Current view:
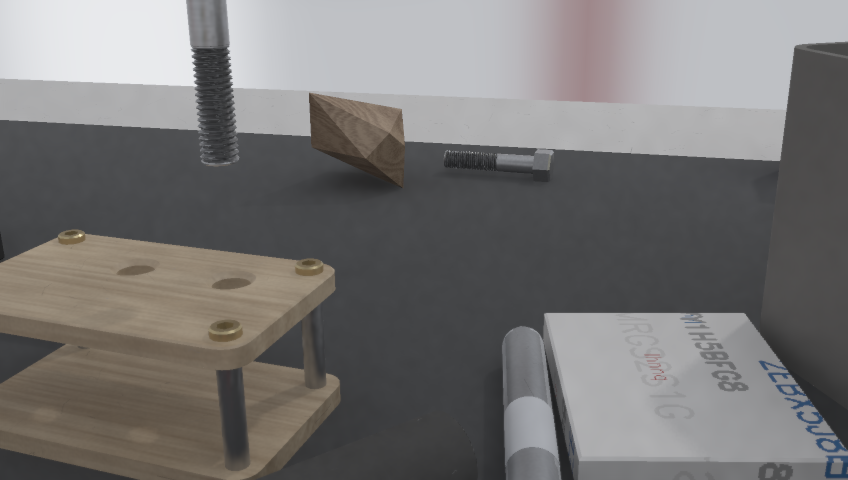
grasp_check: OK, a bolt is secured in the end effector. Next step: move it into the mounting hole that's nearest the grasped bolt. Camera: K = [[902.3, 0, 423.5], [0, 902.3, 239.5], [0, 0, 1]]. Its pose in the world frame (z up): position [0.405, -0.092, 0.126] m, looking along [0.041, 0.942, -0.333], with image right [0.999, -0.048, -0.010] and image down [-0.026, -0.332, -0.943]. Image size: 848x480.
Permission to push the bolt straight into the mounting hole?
Yes. It's lined up and straight, so slide it straight in.

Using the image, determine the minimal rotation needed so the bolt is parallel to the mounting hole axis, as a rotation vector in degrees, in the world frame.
[0, 0, 0]

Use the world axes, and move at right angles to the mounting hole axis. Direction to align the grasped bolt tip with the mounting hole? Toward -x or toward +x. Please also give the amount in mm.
0.0 mm

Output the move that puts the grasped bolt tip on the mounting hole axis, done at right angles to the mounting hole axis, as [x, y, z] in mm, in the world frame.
[0.0, 0.0, 0.0]

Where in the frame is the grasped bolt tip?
(220, 161)

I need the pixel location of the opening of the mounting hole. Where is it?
(230, 279)

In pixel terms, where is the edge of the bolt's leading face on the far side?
(220, 157)

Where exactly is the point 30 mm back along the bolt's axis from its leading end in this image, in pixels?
(207, 14)

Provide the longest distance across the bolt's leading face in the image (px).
37 px

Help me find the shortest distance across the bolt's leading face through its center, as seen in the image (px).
9 px

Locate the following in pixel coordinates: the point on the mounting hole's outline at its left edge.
(211, 281)

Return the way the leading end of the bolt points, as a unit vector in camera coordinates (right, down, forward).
[0.01, 0.94, 0.33]

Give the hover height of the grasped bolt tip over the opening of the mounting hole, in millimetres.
26.5 mm

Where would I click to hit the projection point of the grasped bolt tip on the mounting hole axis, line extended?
(220, 161)

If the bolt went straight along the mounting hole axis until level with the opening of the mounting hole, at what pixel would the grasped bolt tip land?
(230, 279)
